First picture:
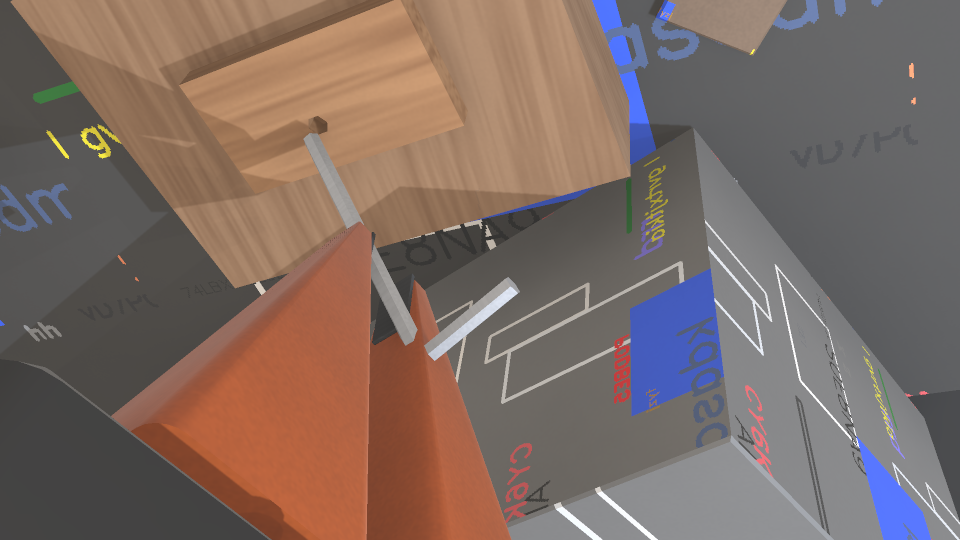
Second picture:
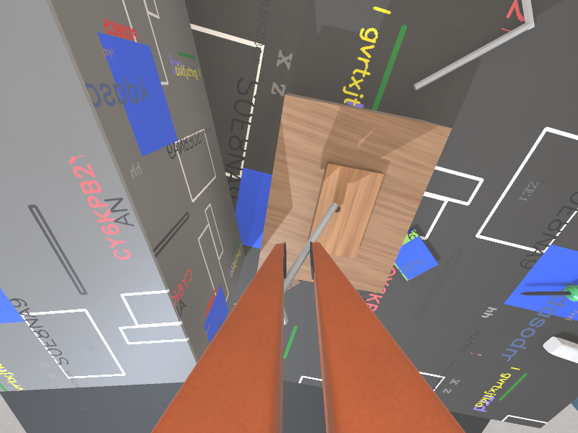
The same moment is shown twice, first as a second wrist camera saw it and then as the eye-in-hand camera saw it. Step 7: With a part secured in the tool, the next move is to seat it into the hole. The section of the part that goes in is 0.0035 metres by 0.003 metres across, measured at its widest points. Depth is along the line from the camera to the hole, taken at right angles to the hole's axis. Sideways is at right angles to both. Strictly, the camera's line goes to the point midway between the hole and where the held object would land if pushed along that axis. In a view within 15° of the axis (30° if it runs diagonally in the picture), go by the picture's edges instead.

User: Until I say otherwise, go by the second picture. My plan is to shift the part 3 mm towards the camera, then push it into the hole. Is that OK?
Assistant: No. That move goes the wrong way. Tilt the part's tail end 33 degrees right and 11 degrees towards the camera, pivoting on its tip. Turn it 13 degrees clockwise, as seen from its tail end. Shift the part 3 mm away from the camera. Then slide it straight in.
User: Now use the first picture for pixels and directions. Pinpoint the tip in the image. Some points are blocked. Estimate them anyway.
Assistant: (311, 138)
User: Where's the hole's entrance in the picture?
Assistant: (317, 125)
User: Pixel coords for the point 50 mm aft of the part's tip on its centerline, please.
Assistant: (405, 325)
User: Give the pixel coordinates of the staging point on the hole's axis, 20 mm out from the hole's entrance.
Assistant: (289, 181)
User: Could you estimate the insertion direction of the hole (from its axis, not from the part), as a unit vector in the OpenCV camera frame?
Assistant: [0.12, -0.65, 0.75]
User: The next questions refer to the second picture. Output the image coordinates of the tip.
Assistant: (335, 204)
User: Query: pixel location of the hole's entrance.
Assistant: (337, 208)
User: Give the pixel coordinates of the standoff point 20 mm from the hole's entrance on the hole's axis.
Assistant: (342, 227)
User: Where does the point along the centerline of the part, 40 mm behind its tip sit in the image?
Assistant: (297, 263)
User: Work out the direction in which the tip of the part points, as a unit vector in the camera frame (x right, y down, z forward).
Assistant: [0.49, -0.65, 0.58]
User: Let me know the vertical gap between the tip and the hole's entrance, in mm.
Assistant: 1 mm
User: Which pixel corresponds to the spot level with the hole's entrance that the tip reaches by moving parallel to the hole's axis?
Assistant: (334, 204)
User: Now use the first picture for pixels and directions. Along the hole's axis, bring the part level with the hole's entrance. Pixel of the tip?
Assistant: (312, 135)
